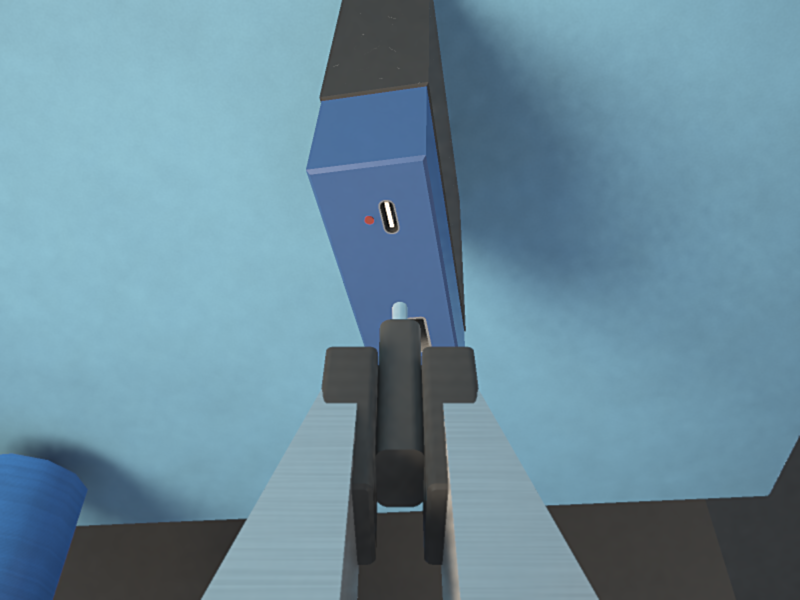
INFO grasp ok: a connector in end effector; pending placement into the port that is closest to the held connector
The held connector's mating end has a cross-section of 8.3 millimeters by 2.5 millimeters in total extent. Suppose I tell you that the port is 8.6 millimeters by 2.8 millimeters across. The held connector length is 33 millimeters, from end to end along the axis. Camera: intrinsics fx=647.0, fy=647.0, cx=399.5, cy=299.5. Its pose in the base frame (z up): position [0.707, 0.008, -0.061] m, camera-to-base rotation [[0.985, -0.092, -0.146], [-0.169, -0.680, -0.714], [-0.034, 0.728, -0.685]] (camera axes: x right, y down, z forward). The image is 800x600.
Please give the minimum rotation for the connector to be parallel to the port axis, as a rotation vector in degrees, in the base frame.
[7, -3, 0]
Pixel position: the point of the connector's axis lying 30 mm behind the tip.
(400, 462)
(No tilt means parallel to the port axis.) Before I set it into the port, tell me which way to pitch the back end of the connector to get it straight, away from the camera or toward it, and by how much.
Away from the camera by 7°
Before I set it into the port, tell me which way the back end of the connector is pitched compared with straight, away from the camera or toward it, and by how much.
Toward the camera by 7°
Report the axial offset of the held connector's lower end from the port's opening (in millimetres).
31.1 mm
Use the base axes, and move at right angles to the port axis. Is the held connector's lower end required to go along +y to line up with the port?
no
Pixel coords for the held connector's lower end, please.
(400, 319)
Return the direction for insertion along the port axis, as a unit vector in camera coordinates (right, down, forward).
[0.03, -0.73, 0.68]
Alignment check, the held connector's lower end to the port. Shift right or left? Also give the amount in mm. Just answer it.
left, 3.2 mm
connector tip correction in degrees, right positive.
2
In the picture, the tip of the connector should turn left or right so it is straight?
right
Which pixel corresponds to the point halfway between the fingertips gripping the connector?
(400, 387)
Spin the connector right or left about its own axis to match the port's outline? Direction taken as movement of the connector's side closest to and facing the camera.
left
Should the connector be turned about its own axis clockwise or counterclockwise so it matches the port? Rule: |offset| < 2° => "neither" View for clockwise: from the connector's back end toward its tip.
counterclockwise
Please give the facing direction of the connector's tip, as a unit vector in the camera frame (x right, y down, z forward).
[0.00, -0.64, 0.77]
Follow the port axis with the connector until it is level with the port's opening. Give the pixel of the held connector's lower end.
(405, 207)
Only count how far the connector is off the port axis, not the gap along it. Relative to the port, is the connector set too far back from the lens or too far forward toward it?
Too far forward toward the lens, 3.0 mm.
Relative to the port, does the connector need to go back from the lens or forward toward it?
Back from the lens, 3.0 mm.
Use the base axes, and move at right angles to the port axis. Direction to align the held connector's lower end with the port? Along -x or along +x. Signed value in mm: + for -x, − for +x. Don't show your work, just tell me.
+3.8
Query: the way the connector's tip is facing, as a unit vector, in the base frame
[-0.05, -0.12, -0.99]
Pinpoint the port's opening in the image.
(389, 217)
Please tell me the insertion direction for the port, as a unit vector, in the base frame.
[0.00, 0.00, -1.00]
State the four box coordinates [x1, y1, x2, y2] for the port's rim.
[379, 201, 398, 232]
